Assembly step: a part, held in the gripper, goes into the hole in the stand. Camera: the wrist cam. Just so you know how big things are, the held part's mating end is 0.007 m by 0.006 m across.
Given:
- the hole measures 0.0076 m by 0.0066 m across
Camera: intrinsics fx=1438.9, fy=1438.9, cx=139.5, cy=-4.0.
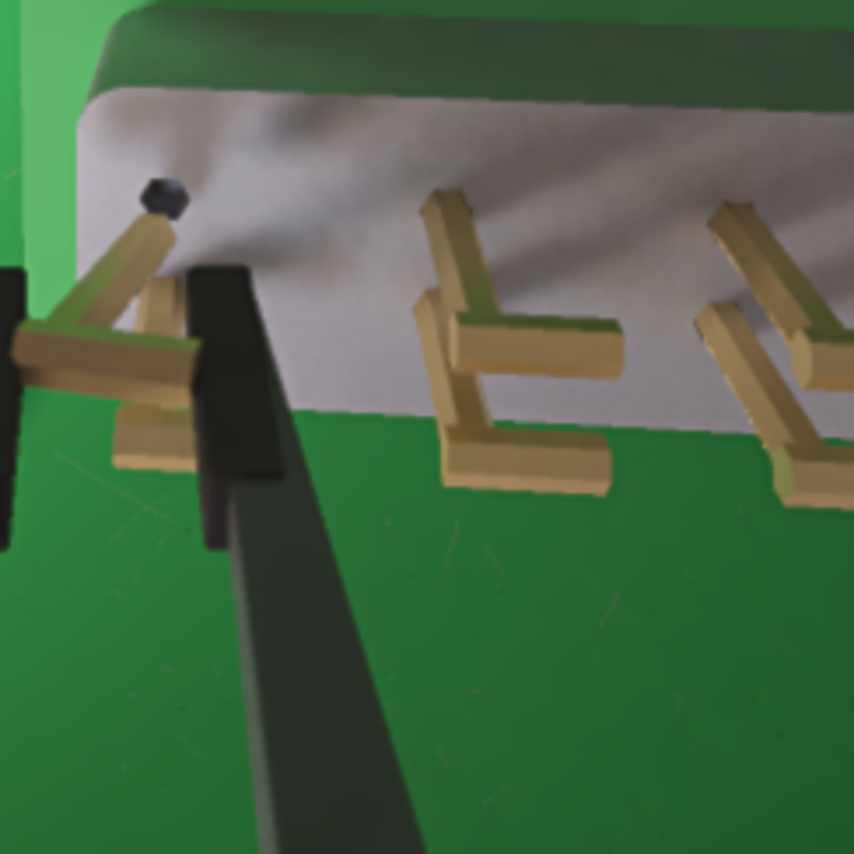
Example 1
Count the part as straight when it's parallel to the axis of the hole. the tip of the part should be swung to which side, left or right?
left
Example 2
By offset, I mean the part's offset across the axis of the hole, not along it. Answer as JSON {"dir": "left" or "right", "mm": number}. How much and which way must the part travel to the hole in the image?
{"dir": "right", "mm": 0.8}
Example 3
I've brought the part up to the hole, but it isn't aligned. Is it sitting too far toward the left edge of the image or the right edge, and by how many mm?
The left edge, 0.8 mm
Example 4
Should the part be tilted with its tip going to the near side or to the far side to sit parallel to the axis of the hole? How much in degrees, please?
near side, 7.8 deg
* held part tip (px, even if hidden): (153, 235)
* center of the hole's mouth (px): (164, 199)
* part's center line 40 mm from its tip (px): (63, 342)
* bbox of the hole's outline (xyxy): [139, 177, 189, 221]
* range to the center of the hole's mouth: 20.6 cm
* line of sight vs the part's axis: 21.7 deg
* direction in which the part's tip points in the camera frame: [0.25, -0.13, 0.96]
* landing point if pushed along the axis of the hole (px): (159, 196)
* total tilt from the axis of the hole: 13.5 deg
